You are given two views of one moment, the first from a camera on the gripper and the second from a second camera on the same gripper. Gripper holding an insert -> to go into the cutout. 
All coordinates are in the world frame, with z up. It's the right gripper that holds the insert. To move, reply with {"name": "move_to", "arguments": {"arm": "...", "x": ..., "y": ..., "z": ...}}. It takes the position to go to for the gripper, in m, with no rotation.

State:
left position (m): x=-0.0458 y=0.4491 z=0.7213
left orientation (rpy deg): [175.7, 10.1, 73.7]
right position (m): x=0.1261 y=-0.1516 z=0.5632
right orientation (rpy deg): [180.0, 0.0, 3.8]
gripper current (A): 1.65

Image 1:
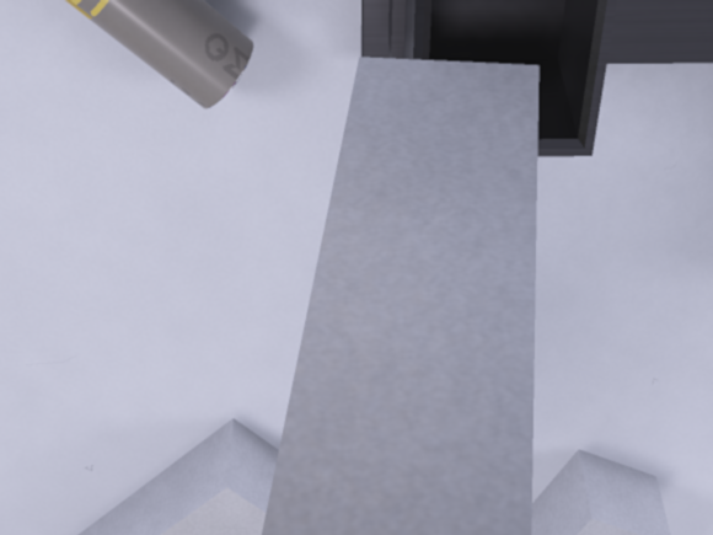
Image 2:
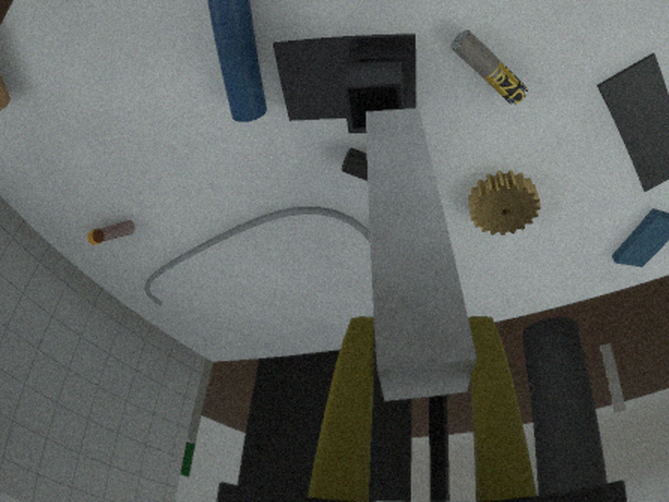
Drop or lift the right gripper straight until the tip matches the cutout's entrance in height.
{"name": "move_to", "arguments": {"arm": "right", "x": 0.1261, "y": -0.1516, "z": 0.5448}}
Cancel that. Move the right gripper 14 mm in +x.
{"name": "move_to", "arguments": {"arm": "right", "x": 0.1401, "y": -0.1516, "z": 0.5632}}
